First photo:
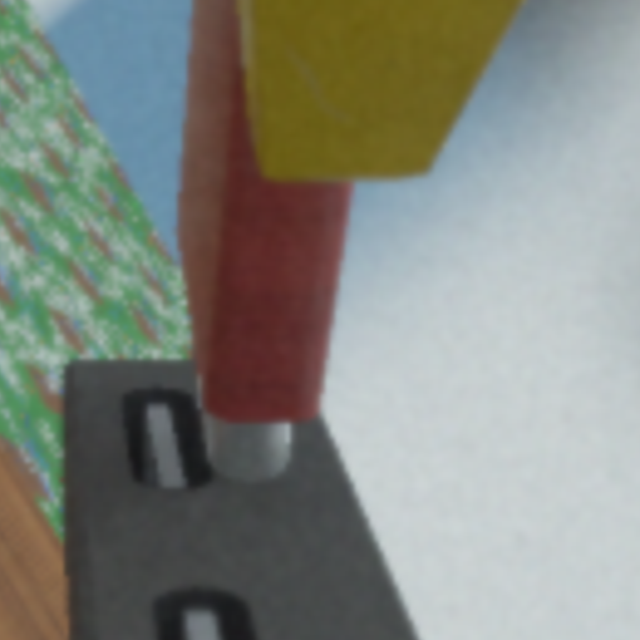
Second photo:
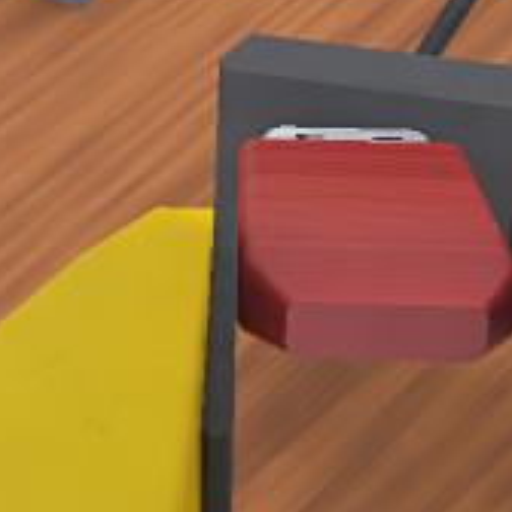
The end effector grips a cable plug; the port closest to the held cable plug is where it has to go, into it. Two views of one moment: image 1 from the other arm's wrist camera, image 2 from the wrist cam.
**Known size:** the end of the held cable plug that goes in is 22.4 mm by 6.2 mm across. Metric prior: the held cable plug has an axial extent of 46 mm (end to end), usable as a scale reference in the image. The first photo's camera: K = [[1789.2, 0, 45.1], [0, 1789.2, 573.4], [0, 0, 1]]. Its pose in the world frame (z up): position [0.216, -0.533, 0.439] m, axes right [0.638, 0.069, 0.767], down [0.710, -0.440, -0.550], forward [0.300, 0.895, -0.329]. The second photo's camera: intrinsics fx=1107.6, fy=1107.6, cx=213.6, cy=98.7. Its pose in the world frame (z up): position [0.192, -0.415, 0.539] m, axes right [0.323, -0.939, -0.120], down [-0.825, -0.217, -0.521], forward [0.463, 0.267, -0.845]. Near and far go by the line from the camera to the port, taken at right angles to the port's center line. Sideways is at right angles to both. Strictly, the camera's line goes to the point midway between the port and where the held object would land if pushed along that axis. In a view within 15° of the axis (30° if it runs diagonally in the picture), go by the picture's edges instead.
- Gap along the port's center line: 0.0034 m
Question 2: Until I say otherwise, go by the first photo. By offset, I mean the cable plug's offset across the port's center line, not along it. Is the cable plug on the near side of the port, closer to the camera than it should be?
No
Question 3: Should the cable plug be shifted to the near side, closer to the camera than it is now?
Yes
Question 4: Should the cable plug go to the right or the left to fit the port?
It should go to the left.
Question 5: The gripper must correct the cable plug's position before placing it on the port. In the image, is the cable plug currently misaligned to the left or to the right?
To the right
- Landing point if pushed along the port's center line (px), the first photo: (233, 433)
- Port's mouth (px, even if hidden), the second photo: (349, 180)
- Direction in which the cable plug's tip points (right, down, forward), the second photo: [0.03, -0.32, 0.95]
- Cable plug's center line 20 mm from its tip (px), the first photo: (258, 180)
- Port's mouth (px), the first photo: (165, 435)
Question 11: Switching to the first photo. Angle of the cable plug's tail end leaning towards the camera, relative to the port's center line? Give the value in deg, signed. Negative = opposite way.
17.1
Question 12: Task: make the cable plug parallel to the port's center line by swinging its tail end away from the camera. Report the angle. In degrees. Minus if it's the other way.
17.1
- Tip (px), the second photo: (345, 149)
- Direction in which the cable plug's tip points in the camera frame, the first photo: [-0.01, 0.73, 0.69]
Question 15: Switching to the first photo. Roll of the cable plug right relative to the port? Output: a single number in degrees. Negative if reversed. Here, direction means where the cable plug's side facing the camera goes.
1.2
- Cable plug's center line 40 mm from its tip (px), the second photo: (379, 300)
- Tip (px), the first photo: (235, 395)
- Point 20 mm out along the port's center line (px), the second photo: (313, 241)
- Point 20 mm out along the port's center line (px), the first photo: (173, 195)
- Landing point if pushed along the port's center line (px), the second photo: (350, 141)
